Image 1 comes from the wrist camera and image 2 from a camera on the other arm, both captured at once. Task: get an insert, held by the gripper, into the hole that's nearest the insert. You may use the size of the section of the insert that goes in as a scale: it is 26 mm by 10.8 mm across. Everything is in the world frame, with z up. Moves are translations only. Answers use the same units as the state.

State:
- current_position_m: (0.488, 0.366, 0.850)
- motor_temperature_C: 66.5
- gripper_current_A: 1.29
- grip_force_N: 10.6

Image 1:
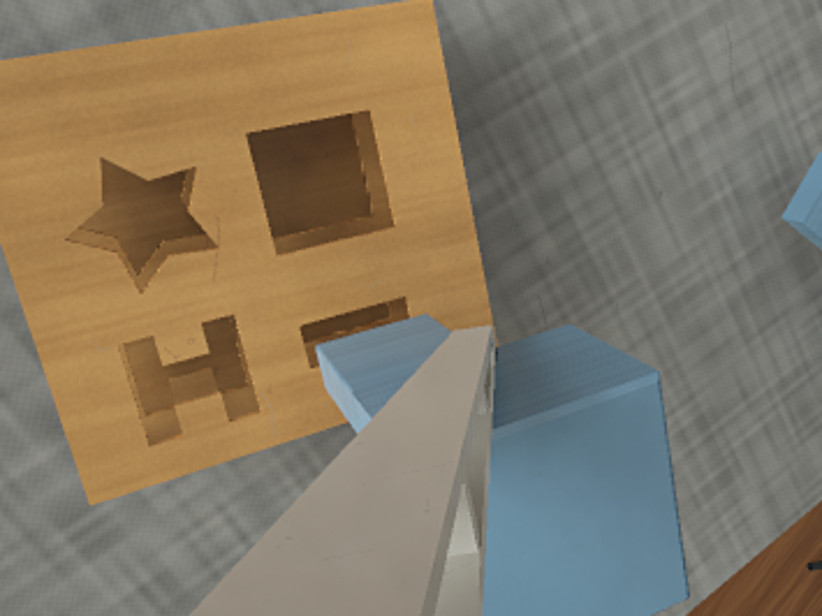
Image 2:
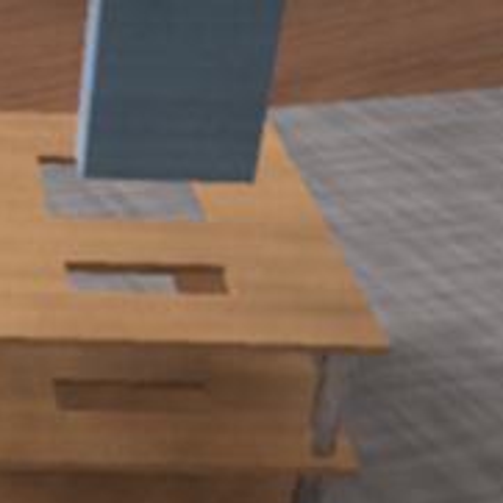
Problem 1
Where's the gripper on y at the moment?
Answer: 0.366

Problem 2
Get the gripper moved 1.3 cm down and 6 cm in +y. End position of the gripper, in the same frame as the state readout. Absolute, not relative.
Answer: (0.488, 0.426, 0.837)
